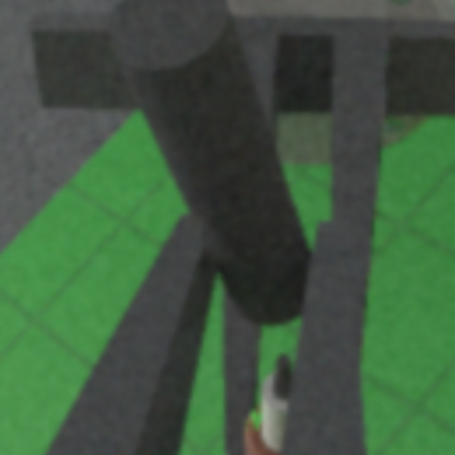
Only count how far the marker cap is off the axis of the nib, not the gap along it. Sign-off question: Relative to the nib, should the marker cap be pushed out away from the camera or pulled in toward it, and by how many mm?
In toward the camera, 2 mm
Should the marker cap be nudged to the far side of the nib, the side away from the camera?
No
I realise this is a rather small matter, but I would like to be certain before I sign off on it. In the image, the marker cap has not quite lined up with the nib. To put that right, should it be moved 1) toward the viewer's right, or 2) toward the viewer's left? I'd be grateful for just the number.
1
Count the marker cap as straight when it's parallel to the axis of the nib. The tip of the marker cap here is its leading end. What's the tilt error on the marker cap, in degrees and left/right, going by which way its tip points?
10° right
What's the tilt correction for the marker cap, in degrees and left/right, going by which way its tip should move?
10° left
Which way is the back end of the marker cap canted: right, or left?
It's canted left.
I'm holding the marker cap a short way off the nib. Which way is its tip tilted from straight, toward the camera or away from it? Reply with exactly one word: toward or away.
away
